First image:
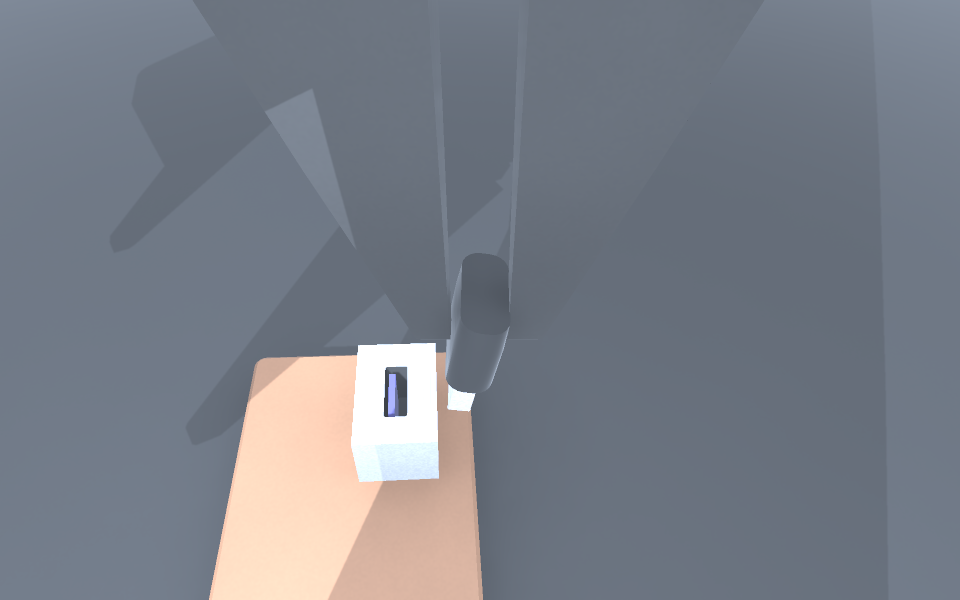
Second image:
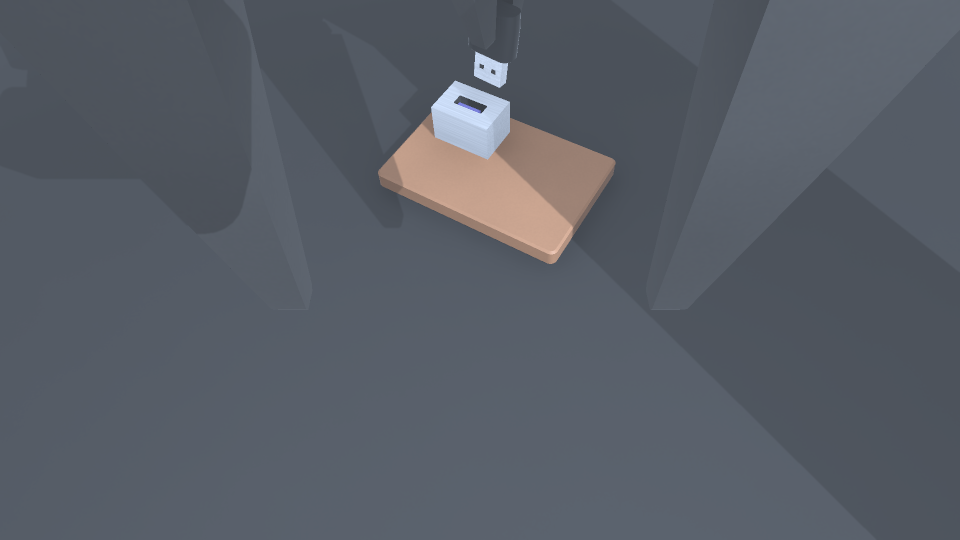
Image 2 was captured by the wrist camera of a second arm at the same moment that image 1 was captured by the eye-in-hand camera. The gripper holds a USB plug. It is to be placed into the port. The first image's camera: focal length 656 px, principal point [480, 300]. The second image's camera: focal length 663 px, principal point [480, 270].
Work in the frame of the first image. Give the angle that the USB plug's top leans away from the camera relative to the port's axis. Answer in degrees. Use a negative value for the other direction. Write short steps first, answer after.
Bottom at [459, 385]
20 mm back along its center line: [475, 326]
If it were straight, that would be at [460, 323]
The difference has a component of 3.6 px toward the camera
At about 4.31 px/mm, that's 3.6 / 4.31 = 0.8 mm
Its top leans asin(0.8 / 20) = 2° that way, so its bottom points away from the camera
=> -2
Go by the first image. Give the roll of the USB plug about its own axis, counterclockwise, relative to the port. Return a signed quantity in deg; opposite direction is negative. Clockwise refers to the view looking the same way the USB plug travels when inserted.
-4
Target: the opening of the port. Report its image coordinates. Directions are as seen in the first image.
[395, 390]
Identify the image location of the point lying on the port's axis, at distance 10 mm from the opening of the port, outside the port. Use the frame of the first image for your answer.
[392, 362]
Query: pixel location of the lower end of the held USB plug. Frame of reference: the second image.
[489, 79]
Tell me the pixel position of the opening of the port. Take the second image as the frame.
[470, 104]
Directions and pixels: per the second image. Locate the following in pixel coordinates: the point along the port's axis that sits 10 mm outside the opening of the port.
[469, 83]
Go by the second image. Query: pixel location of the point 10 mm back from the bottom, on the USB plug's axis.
[491, 56]
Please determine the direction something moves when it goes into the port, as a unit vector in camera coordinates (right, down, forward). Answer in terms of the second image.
[0.04, 0.55, 0.83]
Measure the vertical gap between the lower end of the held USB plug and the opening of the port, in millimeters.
2.3 mm
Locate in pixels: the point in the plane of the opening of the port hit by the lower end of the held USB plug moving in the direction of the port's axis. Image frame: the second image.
[489, 84]
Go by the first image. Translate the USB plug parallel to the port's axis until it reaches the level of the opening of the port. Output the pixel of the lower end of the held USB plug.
[459, 391]
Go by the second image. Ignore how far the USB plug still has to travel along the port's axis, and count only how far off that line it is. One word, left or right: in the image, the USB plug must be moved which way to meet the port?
left
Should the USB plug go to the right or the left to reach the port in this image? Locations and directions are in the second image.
The left
